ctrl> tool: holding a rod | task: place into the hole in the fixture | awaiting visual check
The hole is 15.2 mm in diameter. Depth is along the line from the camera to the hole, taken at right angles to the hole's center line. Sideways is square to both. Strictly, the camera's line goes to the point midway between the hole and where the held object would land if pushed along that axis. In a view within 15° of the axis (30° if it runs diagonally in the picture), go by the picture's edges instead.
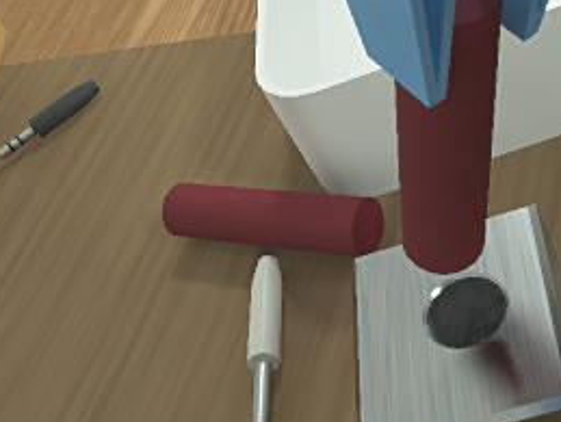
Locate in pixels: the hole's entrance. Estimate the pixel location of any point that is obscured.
[465, 309]
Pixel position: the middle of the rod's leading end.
[443, 237]
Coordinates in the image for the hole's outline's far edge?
[450, 281]
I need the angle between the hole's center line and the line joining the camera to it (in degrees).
39°
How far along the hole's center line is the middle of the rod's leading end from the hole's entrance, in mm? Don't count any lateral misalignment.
15.8 mm
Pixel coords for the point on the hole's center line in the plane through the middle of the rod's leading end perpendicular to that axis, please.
[436, 256]
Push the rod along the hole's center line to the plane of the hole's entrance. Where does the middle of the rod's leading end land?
[471, 290]
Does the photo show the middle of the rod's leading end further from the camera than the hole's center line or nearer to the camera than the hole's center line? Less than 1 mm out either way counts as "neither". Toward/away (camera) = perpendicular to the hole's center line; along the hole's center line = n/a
Further
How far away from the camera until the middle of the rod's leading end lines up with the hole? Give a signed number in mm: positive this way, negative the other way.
-3.1
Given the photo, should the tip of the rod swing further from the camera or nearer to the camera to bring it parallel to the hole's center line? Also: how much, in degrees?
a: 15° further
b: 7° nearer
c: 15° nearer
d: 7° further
c
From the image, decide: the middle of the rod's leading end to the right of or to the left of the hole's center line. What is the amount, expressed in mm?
Right, 2.6 mm
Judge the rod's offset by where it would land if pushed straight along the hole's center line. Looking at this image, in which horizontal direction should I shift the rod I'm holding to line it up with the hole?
To the left.
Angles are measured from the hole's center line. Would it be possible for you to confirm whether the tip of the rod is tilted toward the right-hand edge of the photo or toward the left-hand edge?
It is tilted toward the left-hand edge.
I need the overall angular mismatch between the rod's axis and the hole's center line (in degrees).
21°
